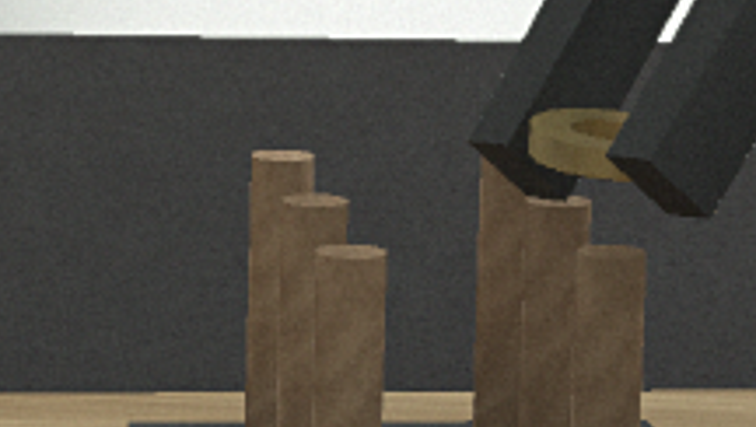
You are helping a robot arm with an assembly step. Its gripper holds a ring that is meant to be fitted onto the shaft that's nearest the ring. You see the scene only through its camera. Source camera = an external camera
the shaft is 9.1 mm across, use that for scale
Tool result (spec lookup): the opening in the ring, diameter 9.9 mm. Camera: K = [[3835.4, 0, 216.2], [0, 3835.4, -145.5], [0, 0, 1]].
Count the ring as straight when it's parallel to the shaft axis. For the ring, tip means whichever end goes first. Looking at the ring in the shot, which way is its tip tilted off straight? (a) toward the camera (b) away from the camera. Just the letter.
b
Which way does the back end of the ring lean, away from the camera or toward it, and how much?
Toward the camera, 5 degrees.
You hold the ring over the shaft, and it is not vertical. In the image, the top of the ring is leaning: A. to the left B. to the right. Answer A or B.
B
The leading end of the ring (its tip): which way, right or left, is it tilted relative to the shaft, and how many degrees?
Left, 4°
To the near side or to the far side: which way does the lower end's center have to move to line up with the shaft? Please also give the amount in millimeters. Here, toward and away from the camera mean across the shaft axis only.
Can't tell exactly from this view: probably between 4.0 mm to the near side and 7.0 mm to the far side. A closer look or another angle would help.
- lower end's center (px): (605, 159)
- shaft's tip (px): (611, 251)
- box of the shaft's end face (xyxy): [576, 244, 646, 258]
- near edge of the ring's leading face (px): (604, 180)
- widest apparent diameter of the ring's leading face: 156 px
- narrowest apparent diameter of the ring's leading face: 41 px
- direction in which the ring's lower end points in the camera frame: [-0.08, 0.98, 0.19]
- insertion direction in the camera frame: [-0.02, 0.99, 0.10]
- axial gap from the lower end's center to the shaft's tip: 12.2 mm
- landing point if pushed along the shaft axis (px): (602, 251)
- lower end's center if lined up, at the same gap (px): (614, 159)
